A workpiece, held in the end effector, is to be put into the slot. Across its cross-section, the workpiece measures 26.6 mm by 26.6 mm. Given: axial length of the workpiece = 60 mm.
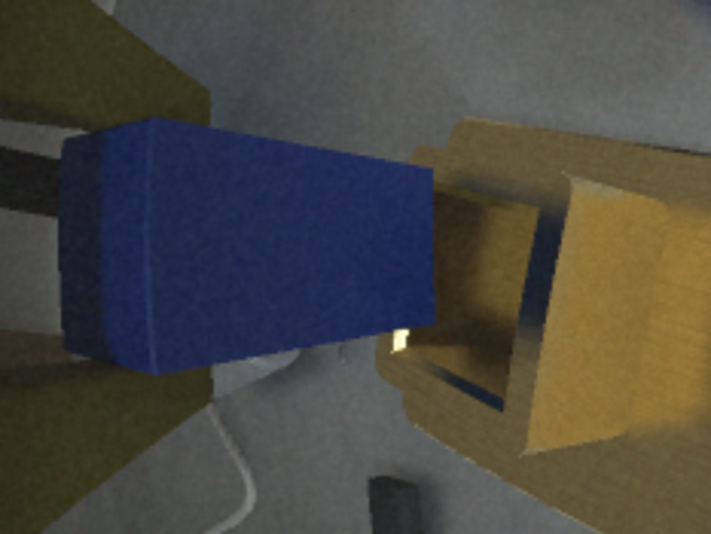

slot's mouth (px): (456, 287)
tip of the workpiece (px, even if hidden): (378, 246)
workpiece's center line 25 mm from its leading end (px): (282, 246)
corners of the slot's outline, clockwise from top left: (426, 188), (530, 216), (497, 400), (398, 346)
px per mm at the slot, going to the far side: 3.6
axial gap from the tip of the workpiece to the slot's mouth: 5.5 mm
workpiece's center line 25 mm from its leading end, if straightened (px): (258, 228)
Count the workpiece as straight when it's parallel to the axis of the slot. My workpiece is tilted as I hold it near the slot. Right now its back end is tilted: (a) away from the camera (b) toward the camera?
b
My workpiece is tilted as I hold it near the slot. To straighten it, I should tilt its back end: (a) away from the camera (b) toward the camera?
a
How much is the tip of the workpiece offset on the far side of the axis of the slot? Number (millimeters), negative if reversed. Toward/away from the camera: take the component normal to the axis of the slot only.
18.1
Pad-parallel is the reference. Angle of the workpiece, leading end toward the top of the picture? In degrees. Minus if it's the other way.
0
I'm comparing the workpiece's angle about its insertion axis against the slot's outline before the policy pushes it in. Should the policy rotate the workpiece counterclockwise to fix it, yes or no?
No.
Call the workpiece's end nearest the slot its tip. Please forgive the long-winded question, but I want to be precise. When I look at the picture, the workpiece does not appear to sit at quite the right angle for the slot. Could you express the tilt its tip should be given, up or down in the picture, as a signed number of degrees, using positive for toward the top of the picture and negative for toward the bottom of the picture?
-5°
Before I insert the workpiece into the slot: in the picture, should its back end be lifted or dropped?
Lifted
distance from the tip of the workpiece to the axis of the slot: 18.9 mm
